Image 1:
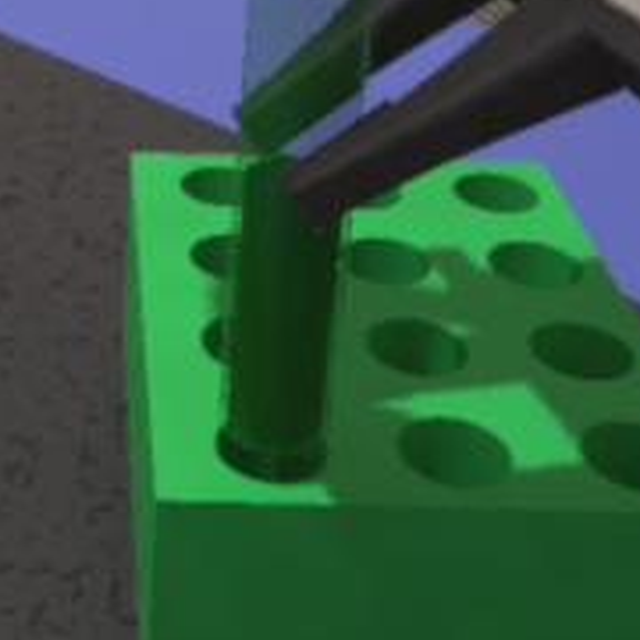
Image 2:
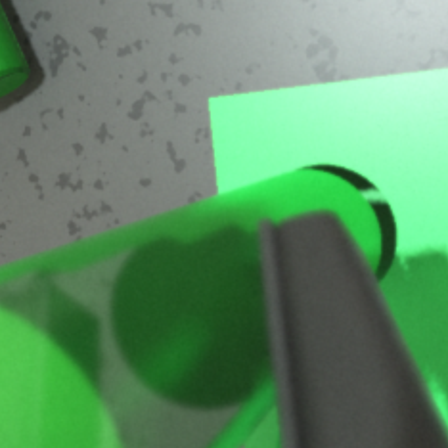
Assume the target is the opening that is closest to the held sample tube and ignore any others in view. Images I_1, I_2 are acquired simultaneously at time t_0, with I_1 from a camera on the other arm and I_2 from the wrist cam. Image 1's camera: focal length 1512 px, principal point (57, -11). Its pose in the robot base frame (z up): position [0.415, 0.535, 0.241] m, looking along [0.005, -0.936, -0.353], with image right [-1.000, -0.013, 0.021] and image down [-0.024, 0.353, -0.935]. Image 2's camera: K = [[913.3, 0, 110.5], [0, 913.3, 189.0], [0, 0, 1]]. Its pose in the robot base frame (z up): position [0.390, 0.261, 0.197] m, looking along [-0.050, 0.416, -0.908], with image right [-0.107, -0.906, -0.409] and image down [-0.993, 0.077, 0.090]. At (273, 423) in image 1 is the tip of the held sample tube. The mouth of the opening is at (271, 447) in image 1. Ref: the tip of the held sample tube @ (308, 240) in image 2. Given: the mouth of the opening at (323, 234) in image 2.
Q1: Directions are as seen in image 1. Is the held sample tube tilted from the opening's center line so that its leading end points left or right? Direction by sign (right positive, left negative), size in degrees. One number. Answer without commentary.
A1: 0
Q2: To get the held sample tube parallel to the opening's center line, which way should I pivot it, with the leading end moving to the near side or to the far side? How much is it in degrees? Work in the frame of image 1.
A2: 0 deg
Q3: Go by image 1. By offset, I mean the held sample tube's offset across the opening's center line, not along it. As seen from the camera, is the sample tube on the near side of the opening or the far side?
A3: near
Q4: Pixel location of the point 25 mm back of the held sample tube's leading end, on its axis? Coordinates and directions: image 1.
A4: (283, 311)
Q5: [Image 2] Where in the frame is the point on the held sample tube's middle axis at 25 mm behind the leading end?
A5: (266, 269)
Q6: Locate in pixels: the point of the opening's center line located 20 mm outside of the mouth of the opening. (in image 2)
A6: (294, 254)
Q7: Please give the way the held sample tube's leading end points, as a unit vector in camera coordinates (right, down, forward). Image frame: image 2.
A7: [0.40, -0.09, 0.91]
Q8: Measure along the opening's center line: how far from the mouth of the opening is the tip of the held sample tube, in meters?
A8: 0.0062 m
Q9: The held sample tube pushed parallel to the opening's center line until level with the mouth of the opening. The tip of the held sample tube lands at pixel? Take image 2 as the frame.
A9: (316, 234)
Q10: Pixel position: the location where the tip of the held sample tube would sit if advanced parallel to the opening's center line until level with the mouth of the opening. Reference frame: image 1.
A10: (271, 450)
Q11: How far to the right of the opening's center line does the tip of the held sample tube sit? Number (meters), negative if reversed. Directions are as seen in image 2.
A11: -0.0011
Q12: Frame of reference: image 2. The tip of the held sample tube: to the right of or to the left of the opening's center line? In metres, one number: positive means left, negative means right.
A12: +0.0011
